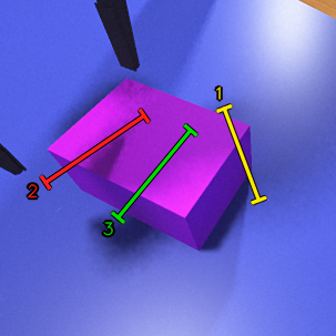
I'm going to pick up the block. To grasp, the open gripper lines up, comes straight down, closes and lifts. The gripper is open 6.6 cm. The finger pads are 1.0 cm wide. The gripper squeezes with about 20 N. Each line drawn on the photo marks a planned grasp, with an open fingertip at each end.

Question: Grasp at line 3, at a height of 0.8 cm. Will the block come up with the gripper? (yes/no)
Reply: yes
